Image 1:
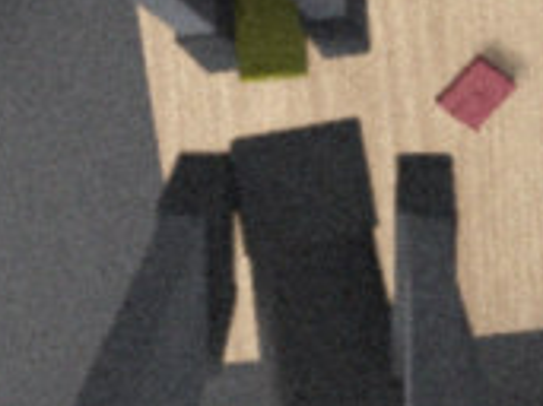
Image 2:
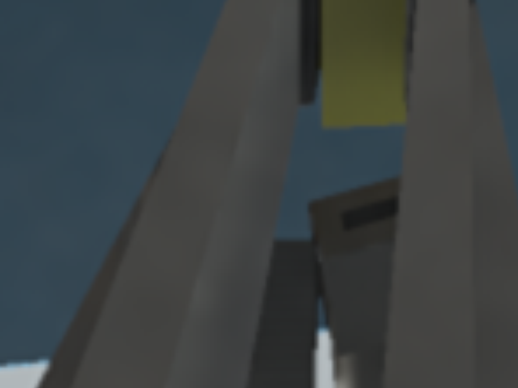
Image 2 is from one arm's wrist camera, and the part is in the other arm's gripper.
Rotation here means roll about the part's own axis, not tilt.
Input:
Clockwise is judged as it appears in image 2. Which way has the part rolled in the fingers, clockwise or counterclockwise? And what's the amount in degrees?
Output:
9.2 degrees counterclockwise

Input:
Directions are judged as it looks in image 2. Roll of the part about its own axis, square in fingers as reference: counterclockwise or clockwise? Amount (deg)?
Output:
9.2 degrees counterclockwise

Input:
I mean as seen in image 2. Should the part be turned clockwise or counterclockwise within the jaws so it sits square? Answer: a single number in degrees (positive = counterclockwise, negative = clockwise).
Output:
-9.2

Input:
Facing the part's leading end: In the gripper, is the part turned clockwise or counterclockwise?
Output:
Counterclockwise
